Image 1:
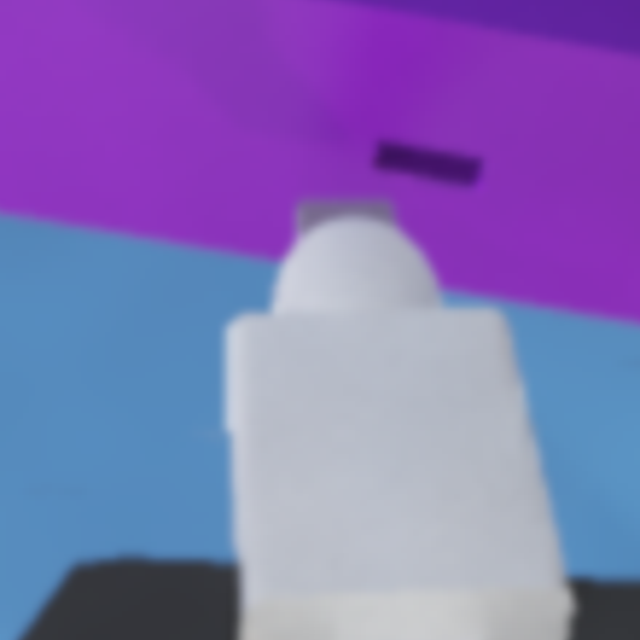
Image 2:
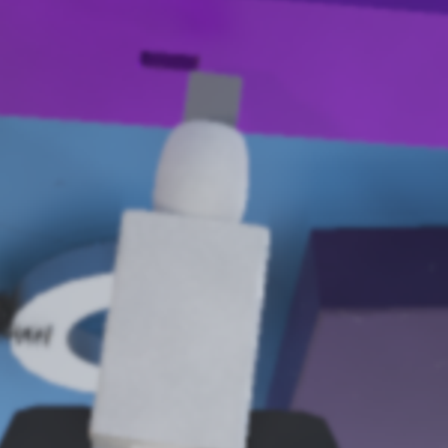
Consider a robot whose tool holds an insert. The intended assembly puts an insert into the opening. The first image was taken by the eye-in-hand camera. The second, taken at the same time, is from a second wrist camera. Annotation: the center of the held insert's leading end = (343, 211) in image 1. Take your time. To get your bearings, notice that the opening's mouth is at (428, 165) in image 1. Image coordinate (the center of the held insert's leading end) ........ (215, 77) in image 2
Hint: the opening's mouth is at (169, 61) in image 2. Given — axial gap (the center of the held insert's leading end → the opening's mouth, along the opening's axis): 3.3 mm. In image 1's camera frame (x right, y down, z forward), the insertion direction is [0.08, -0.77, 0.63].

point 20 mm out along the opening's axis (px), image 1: (400, 418)
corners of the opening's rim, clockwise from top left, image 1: (379, 142), (483, 160), (476, 189), (373, 170)
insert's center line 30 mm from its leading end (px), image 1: (387, 530)
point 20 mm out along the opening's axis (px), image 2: (178, 216)
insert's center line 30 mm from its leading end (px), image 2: (178, 351)
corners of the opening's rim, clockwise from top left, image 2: (142, 52), (199, 56), (195, 71), (138, 67)
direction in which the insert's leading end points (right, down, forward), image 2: [0.14, -0.95, 0.26]
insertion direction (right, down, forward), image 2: [-0.02, -0.88, 0.47]
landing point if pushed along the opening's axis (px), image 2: (213, 54)
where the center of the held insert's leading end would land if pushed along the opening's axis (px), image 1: (349, 173)
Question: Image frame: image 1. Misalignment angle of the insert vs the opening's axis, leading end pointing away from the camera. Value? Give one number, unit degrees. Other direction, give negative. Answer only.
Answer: 14
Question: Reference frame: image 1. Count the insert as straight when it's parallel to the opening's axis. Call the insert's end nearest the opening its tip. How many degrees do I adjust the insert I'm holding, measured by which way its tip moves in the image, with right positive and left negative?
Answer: 8°
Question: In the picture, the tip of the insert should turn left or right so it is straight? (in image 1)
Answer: right
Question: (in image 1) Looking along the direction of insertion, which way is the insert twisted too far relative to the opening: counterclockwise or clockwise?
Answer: counterclockwise
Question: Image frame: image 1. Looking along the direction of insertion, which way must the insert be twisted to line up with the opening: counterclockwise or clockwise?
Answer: clockwise
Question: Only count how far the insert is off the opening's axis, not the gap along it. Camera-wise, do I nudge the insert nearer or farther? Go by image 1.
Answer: nearer
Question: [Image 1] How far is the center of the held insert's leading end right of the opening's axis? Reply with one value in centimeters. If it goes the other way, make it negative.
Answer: -0.46
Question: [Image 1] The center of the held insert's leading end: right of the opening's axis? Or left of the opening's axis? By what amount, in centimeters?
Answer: left, 0.46 cm
